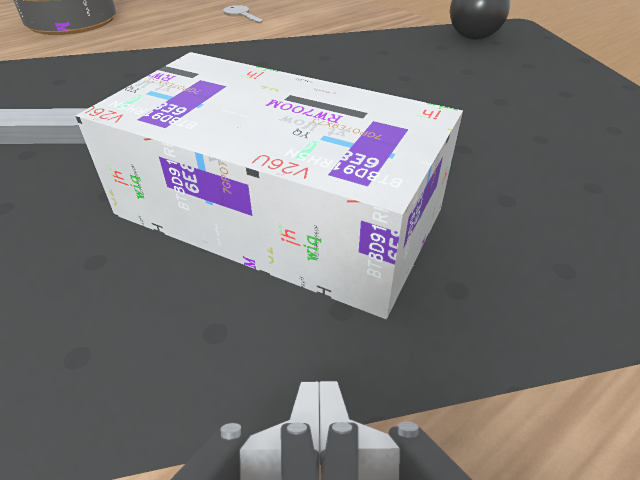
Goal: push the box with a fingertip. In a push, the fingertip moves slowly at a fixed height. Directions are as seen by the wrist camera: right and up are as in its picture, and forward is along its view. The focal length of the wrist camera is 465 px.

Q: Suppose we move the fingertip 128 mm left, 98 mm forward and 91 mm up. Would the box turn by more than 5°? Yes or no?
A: No

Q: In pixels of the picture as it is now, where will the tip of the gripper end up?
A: [70, 164]

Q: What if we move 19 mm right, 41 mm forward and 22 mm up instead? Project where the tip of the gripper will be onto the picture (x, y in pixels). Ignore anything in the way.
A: [368, 316]

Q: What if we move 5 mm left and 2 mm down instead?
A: [302, 418]
